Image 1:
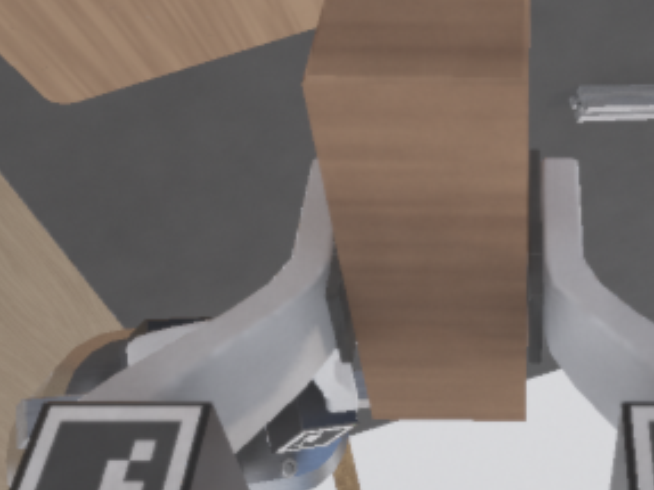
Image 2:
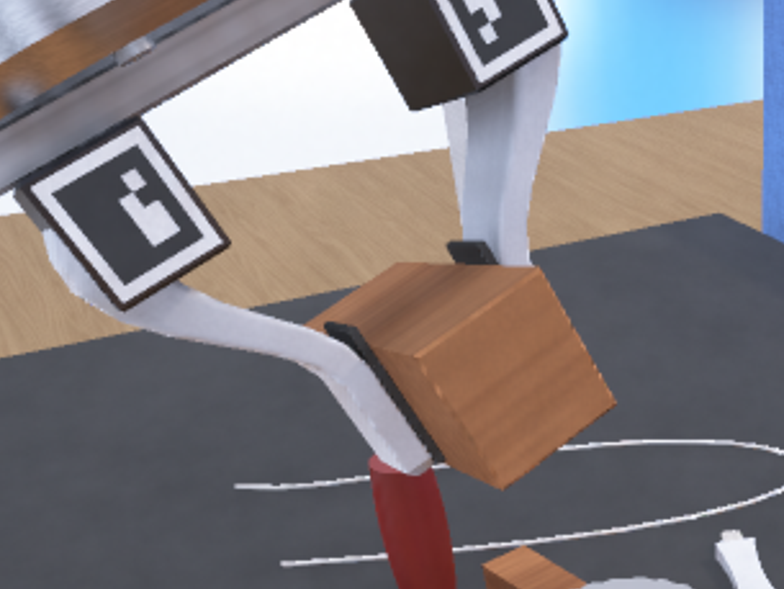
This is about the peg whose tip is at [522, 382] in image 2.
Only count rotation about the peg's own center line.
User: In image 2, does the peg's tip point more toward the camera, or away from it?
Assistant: Toward
